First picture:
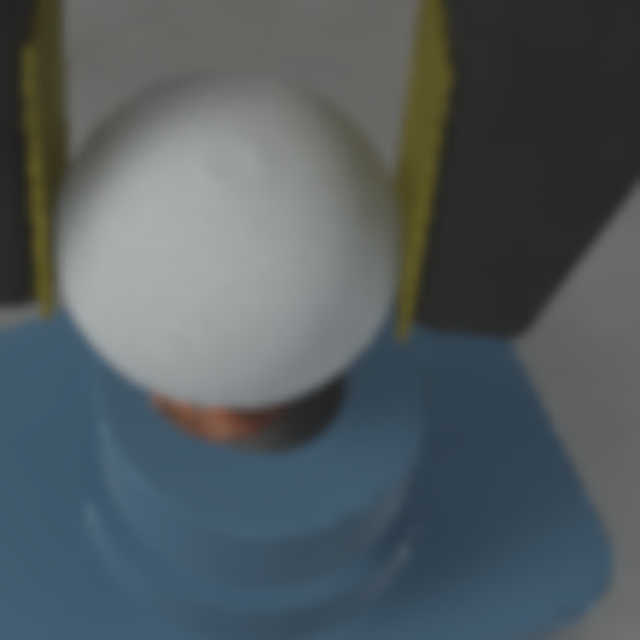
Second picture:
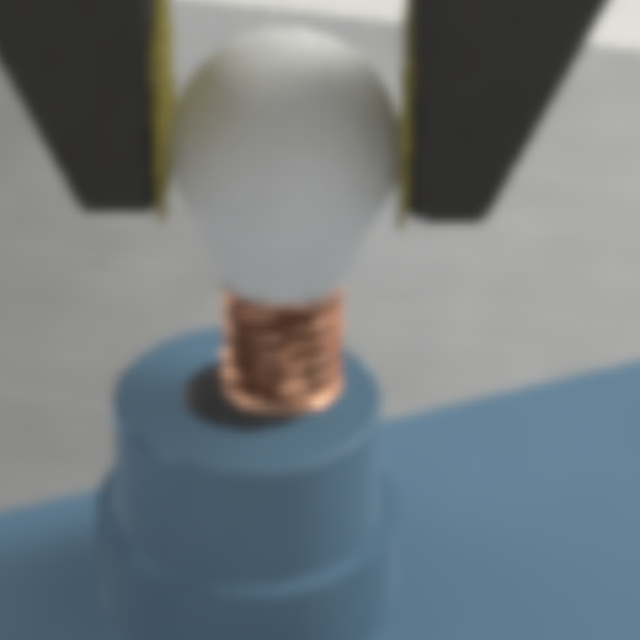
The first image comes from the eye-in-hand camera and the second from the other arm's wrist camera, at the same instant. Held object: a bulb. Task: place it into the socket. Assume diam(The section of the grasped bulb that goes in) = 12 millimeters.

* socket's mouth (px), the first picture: [264, 378]
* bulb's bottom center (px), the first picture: [221, 373]
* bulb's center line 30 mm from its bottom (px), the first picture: [230, 209]
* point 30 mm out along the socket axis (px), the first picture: [285, 176]
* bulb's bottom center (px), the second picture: [281, 388]
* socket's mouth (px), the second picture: [247, 393]
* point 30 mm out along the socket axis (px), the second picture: [248, 120]
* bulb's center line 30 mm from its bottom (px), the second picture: [285, 101]
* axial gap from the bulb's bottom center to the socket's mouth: 0.7 mm
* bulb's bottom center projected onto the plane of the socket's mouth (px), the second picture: [281, 393]
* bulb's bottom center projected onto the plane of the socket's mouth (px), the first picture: [221, 377]
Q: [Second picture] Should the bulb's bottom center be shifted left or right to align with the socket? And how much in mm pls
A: left, 3.3 mm
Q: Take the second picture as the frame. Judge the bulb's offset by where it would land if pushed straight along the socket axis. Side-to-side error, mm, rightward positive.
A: 3.3 mm
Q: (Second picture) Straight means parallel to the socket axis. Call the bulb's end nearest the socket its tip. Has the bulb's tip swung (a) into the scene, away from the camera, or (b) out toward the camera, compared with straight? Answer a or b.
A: b
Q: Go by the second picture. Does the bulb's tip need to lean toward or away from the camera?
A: It needs to lean away from the camera.
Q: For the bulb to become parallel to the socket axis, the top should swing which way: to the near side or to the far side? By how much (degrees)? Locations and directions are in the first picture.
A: far side, 5.6°
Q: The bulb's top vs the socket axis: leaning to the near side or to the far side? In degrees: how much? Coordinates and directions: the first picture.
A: near side, 5.6°
